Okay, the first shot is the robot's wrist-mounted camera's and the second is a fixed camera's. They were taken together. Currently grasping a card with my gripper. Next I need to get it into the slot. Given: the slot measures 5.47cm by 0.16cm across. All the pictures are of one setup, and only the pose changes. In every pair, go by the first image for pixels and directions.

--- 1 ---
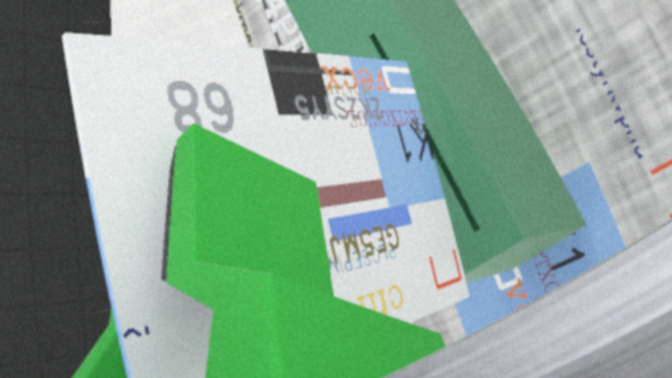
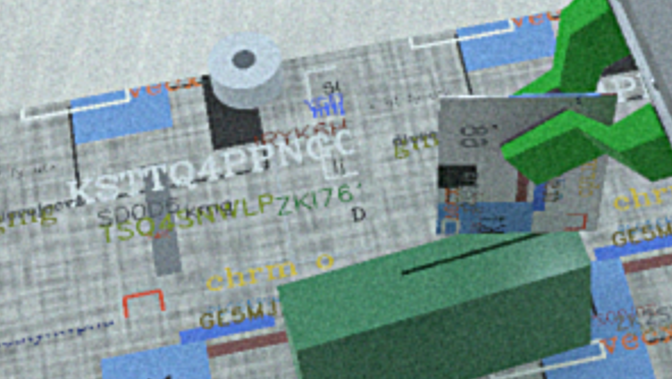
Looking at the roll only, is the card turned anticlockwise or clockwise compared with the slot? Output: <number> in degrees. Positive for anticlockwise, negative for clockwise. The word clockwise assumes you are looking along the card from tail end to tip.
-15
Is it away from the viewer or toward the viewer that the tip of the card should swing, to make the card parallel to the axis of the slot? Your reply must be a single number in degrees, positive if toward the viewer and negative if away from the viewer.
-3
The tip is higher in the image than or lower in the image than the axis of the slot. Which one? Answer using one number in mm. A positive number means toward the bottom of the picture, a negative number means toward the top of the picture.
+11.1
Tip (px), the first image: [437, 177]
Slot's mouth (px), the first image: [422, 127]
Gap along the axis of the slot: 5.3 mm

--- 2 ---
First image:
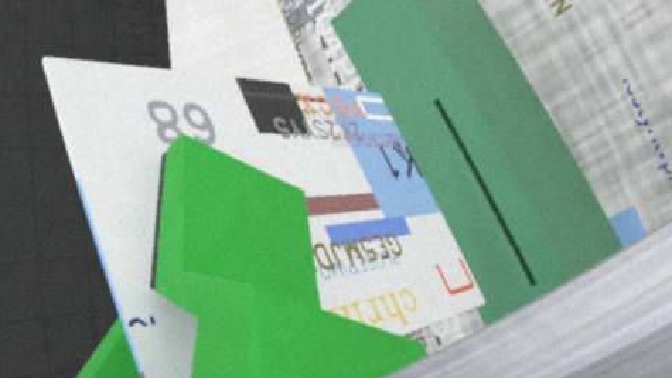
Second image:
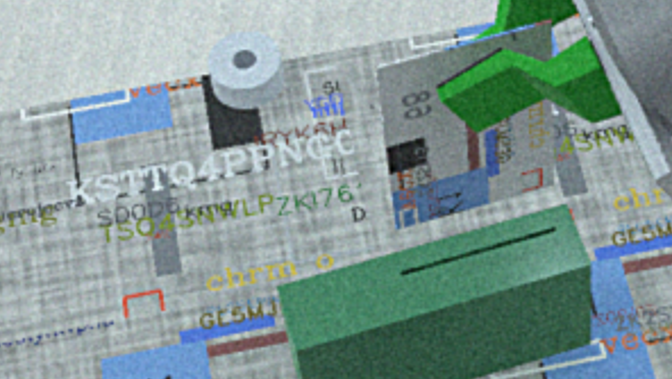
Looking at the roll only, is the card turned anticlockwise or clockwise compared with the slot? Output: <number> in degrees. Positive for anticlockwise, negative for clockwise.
0
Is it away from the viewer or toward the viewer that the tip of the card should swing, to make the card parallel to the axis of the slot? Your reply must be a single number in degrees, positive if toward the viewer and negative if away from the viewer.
0
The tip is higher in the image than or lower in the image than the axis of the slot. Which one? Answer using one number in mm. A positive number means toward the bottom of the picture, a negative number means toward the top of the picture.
0.0
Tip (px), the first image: [430, 194]
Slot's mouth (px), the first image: [484, 189]
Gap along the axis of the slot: 27.0 mm
